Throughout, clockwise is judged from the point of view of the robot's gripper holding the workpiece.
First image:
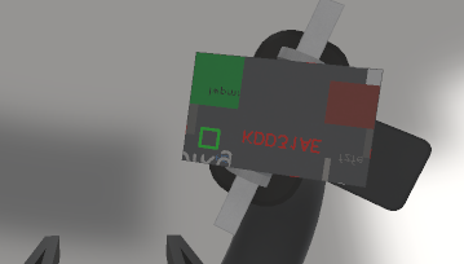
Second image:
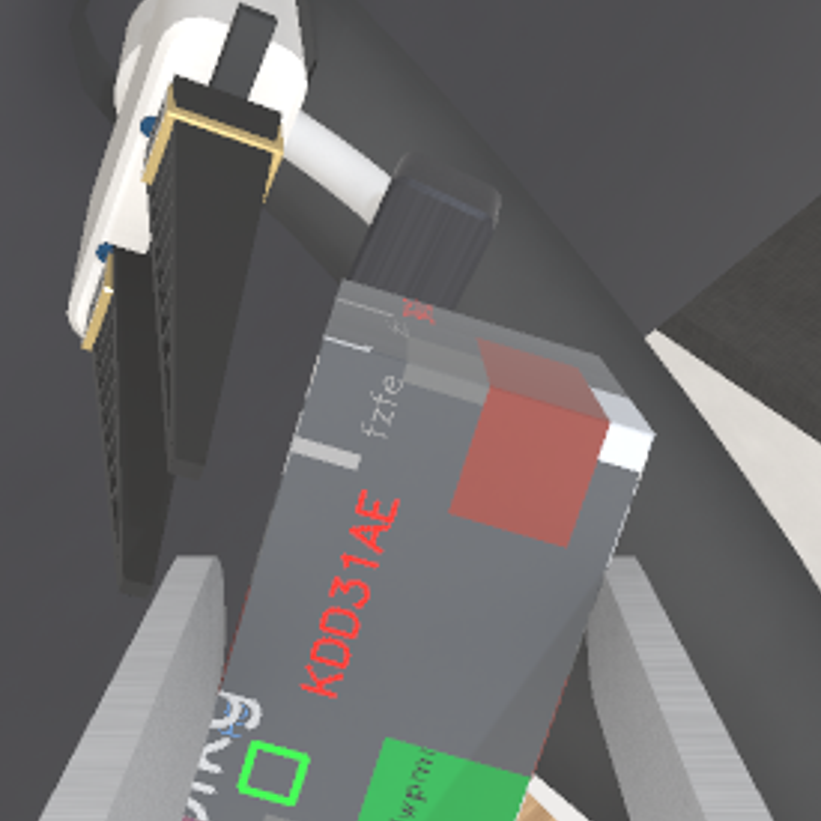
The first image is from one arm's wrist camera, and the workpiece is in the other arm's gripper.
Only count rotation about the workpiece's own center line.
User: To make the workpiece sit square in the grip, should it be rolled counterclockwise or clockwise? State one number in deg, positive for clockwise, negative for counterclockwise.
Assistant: -17
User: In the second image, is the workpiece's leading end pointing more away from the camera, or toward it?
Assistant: Away
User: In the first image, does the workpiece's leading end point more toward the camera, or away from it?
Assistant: Toward
